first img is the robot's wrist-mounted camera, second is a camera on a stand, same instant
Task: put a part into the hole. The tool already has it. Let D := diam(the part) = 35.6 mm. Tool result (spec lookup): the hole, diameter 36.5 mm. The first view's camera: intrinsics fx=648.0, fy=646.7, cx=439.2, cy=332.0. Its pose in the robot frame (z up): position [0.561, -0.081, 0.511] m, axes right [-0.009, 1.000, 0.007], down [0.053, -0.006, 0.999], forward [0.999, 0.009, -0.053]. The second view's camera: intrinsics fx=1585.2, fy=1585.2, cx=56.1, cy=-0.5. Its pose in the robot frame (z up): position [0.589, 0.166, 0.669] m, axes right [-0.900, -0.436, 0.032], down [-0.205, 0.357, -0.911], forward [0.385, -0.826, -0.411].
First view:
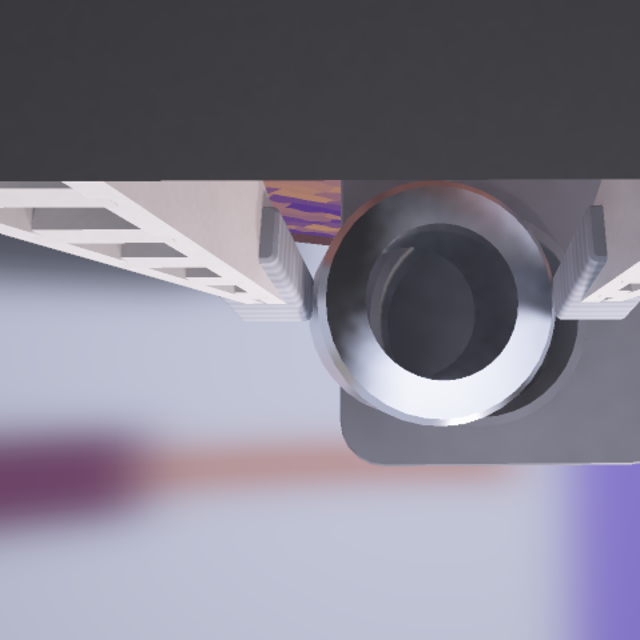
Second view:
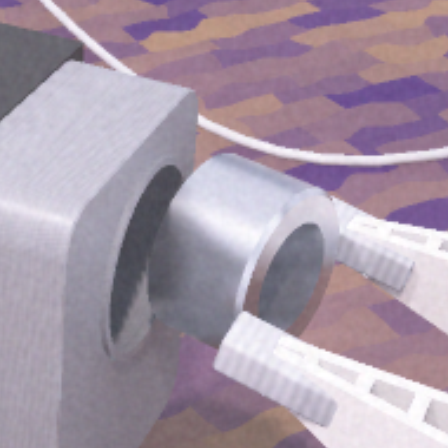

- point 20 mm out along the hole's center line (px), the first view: x=487, y=307
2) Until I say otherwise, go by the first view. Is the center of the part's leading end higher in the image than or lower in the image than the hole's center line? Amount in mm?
0.4 mm higher
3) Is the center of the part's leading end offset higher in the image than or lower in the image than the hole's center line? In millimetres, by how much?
0.4 mm higher
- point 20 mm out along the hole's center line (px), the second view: x=248, y=287
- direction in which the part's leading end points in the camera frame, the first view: [-0.26, 0.04, 0.97]
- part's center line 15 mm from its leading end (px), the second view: x=267, y=268
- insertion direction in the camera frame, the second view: [-0.90, -0.21, 0.39]
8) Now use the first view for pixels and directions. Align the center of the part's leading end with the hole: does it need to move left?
no
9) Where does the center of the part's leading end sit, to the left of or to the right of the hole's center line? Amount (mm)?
11.8 mm left
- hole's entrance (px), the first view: x=478, y=317
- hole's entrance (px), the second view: x=149, y=258
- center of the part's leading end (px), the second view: x=202, y=239
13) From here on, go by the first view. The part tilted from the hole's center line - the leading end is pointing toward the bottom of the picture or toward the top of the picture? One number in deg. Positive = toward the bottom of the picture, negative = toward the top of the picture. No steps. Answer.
0
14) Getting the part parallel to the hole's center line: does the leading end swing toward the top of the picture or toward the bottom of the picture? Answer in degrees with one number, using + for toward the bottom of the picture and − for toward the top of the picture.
0
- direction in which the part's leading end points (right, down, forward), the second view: [-0.76, -0.28, 0.58]
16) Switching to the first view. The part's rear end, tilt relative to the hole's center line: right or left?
right
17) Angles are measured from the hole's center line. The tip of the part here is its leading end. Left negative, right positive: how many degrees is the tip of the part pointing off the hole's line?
-14°
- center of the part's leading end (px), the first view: x=413, y=312
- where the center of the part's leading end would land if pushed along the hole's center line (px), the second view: x=172, y=230
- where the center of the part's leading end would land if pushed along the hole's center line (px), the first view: x=414, y=315
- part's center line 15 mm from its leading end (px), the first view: x=434, y=304
